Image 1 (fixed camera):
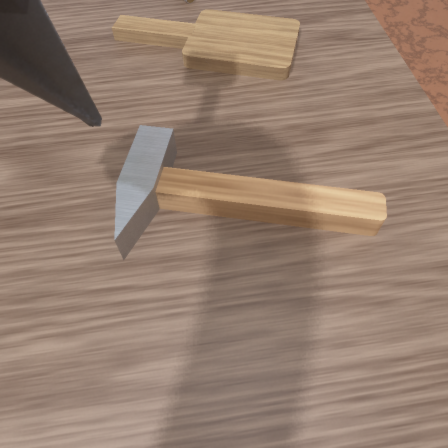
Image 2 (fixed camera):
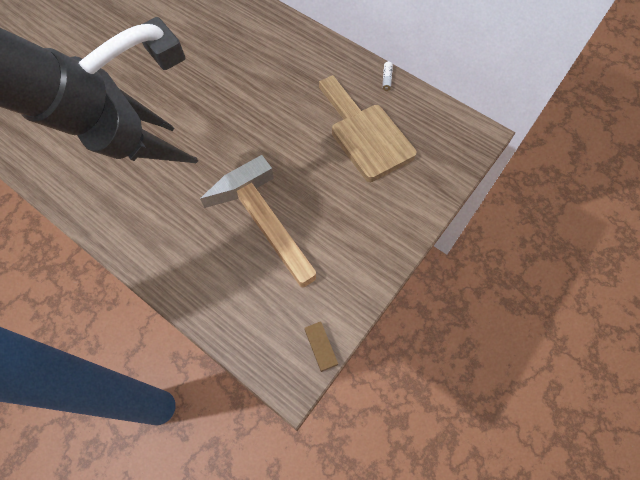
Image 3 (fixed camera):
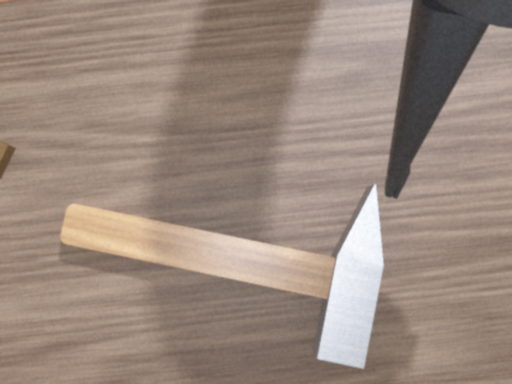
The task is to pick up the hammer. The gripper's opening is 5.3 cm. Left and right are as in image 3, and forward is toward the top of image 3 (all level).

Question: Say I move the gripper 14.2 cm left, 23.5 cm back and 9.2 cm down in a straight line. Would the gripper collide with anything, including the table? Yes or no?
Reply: No
